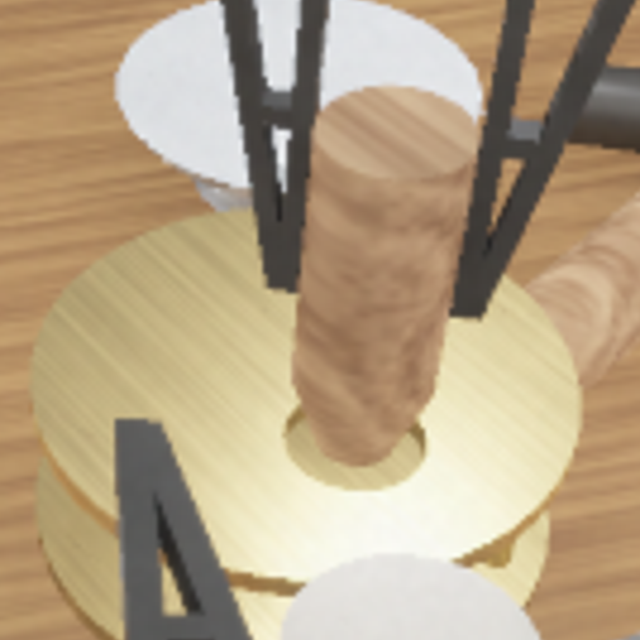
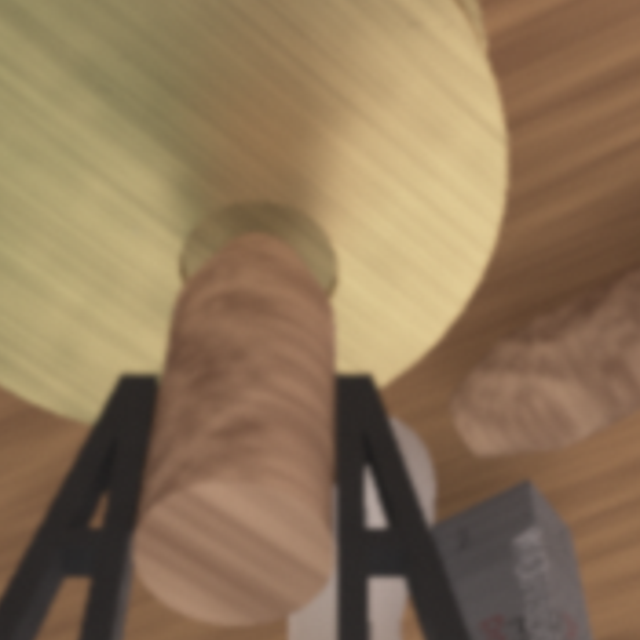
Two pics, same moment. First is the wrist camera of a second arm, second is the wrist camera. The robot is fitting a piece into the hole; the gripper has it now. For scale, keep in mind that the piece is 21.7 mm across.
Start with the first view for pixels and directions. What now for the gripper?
It's lined up and straight, so slide it straight in.
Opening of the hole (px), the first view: [355, 439]
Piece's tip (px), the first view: [354, 438]
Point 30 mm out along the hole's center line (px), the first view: [376, 290]
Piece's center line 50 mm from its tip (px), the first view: [391, 173]
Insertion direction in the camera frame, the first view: [0.03, 0.71, 0.71]
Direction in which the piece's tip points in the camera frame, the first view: [0.04, 0.71, 0.71]
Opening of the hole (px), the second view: [259, 270]
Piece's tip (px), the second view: [258, 270]
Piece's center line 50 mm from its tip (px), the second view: [237, 513]
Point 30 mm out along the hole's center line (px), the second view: [248, 401]
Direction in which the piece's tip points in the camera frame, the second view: [0.00, -0.61, 0.79]
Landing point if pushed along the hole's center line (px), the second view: [258, 270]
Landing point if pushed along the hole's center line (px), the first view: [354, 439]
